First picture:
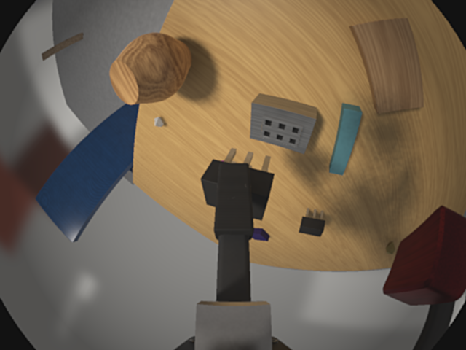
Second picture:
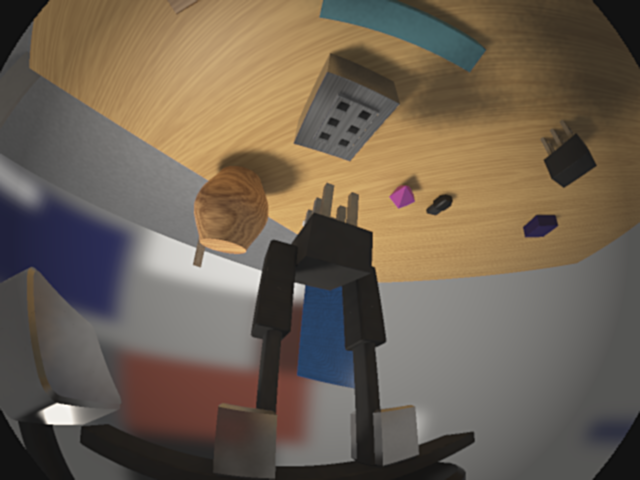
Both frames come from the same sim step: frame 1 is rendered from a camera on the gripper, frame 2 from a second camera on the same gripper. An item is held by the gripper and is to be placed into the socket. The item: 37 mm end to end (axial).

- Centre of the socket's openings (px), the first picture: (280, 132)
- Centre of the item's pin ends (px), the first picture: (250, 160)
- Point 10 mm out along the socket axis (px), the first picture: (278, 139)
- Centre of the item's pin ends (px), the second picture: (330, 204)
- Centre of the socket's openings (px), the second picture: (344, 126)
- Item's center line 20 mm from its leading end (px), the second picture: (325, 241)
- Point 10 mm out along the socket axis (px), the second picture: (343, 139)
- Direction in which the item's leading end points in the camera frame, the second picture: [0.13, -0.89, 0.43]
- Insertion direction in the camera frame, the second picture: [0.08, -0.94, 0.33]
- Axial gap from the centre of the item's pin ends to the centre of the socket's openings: 41.5 mm
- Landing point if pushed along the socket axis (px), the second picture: (334, 141)
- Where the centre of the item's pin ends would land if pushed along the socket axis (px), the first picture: (266, 129)

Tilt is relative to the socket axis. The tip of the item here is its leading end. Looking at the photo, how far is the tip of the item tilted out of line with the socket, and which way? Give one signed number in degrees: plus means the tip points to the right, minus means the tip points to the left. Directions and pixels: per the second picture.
2°

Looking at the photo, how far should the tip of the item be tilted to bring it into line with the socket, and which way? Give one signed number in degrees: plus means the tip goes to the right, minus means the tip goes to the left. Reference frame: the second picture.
-2°

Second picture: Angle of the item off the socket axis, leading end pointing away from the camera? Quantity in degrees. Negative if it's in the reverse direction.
7

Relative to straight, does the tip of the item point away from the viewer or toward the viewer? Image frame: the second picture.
away

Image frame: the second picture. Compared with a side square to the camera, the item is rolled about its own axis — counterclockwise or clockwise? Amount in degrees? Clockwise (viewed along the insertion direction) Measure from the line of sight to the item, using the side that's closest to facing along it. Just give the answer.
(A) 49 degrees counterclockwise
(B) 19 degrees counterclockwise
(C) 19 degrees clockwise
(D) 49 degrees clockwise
C

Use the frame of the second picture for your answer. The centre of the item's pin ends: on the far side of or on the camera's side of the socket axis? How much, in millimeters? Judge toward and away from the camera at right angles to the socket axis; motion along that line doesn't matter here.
12.2 mm to the far side

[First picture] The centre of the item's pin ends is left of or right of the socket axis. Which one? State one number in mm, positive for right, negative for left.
-12.7

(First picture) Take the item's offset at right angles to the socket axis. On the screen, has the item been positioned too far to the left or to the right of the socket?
It has been positioned too far to the left.
